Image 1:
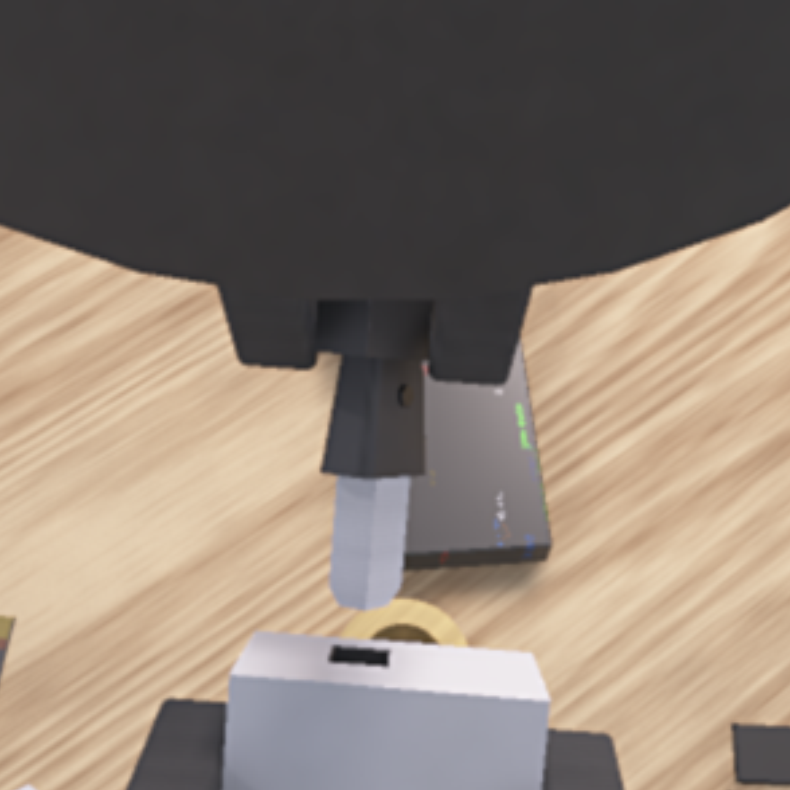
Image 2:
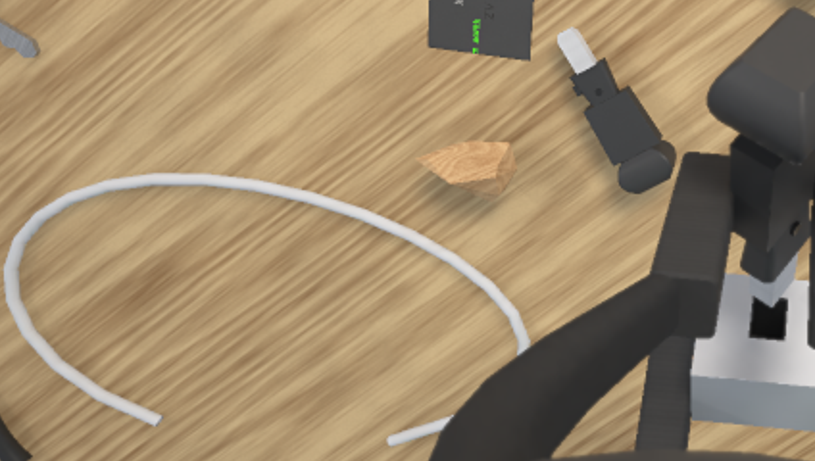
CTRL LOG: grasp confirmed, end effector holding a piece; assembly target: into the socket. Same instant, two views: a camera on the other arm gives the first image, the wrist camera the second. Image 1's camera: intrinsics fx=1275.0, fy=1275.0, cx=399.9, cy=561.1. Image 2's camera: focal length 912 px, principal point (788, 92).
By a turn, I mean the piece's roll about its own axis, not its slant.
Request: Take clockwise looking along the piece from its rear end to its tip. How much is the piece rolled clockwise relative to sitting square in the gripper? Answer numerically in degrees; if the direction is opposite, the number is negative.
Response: 30
